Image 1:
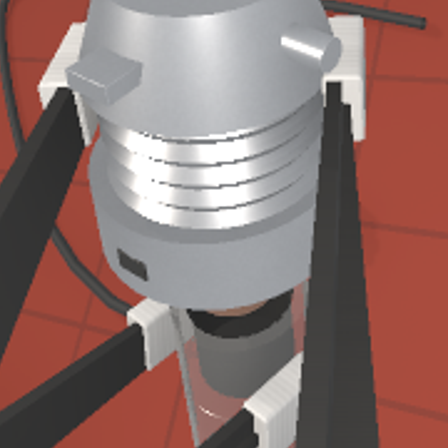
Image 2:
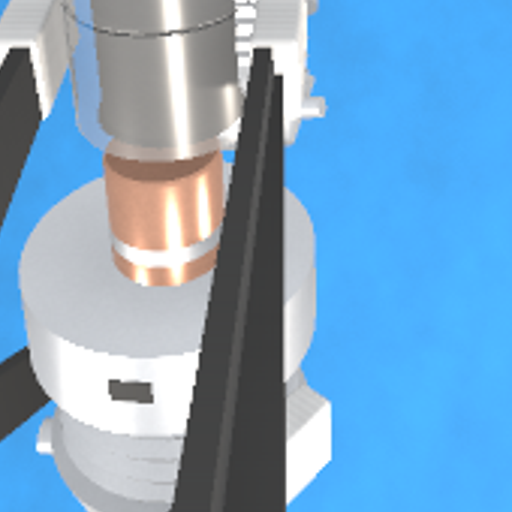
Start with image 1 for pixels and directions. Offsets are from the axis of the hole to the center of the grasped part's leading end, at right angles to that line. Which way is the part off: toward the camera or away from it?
Toward the camera, 2.7 mm.
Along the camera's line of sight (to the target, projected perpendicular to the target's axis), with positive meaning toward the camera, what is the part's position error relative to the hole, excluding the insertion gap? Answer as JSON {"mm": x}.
{"mm": 2.7}
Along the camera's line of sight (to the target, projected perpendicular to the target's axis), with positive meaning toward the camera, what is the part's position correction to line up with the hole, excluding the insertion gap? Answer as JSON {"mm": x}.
{"mm": -2.7}
